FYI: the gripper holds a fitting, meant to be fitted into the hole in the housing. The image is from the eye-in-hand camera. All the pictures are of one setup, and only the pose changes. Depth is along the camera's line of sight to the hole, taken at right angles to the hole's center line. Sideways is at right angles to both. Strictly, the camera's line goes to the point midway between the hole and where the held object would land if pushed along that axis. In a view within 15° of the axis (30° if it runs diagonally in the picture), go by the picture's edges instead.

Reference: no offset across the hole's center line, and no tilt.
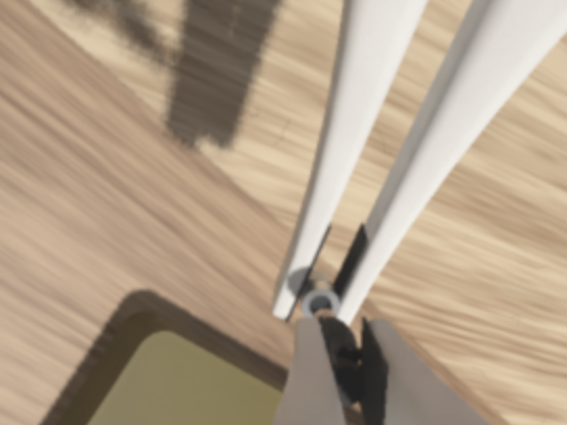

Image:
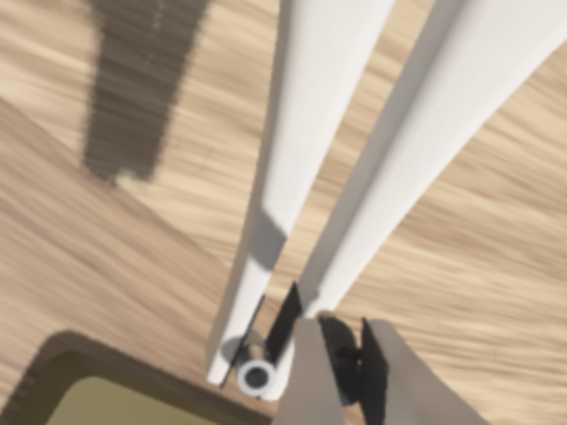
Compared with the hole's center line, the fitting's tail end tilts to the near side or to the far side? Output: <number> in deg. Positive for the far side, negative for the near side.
-6.6
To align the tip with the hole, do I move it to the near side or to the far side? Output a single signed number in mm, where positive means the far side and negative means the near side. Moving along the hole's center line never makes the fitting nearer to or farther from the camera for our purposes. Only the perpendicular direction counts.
8.8

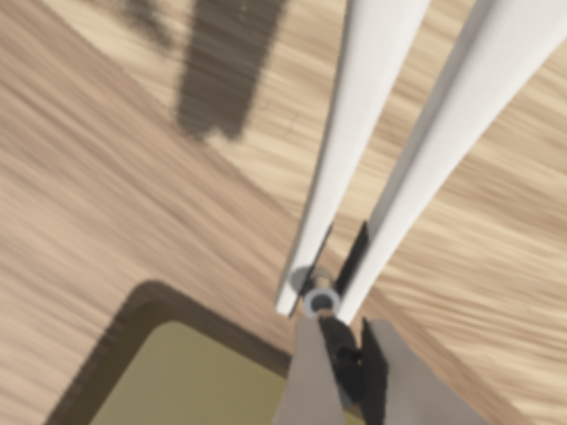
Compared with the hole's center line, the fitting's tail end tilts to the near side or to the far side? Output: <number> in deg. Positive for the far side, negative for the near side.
-1.6
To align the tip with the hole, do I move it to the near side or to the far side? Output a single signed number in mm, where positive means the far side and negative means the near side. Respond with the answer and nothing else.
1.2
